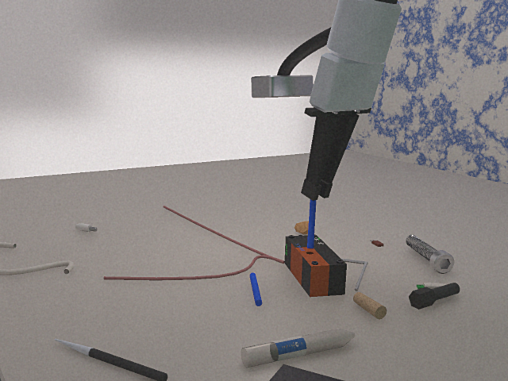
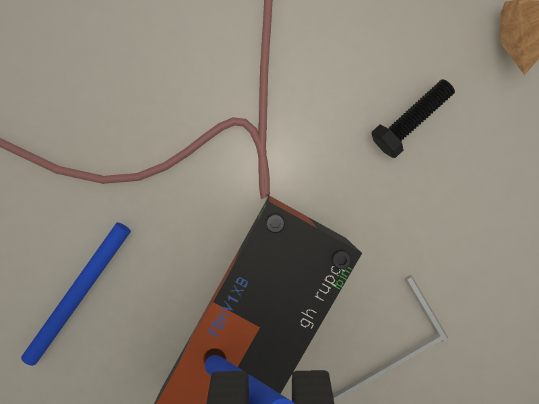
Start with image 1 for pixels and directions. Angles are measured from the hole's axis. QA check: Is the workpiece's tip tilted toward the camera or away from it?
The tip is tilted 24° toward the camera.
